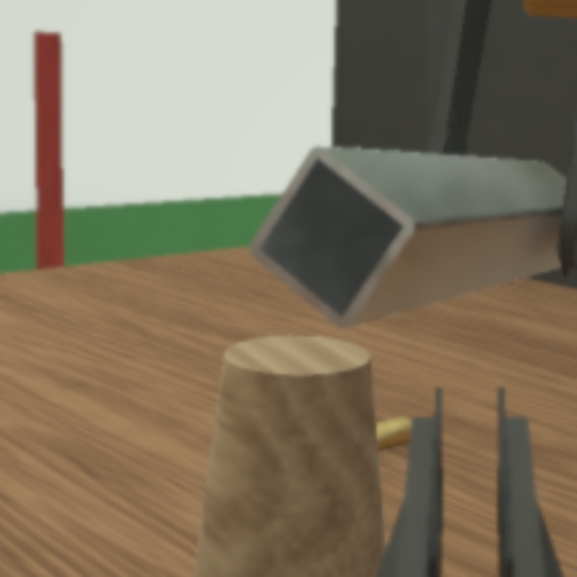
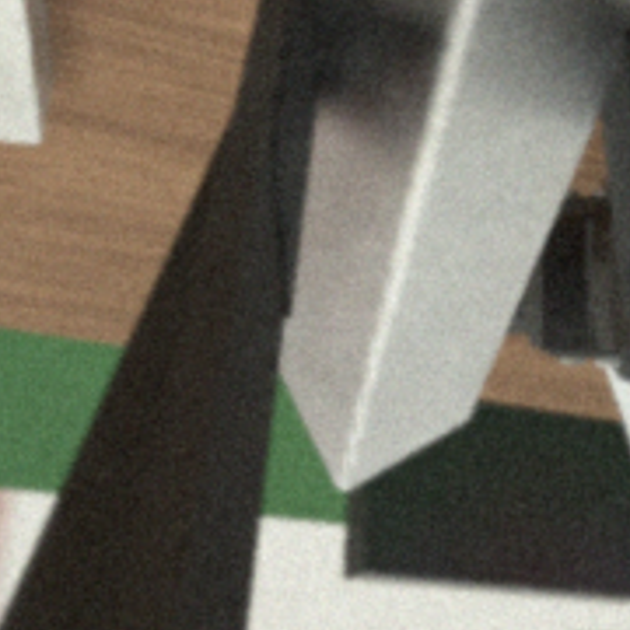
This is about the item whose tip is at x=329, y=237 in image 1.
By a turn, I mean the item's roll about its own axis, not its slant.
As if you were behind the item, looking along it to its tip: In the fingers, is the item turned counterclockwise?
yes
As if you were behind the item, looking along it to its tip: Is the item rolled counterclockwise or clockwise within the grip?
counterclockwise
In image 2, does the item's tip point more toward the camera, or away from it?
away
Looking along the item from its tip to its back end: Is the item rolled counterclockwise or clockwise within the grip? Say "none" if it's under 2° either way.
clockwise
